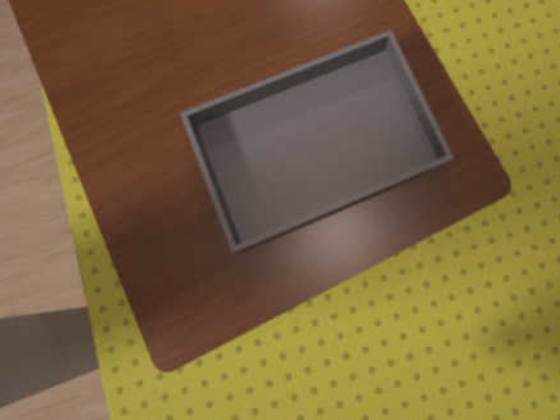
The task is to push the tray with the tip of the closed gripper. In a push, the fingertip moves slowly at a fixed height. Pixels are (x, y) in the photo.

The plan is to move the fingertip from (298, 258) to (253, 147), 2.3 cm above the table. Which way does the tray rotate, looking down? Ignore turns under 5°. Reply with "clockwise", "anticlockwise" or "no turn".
clockwise
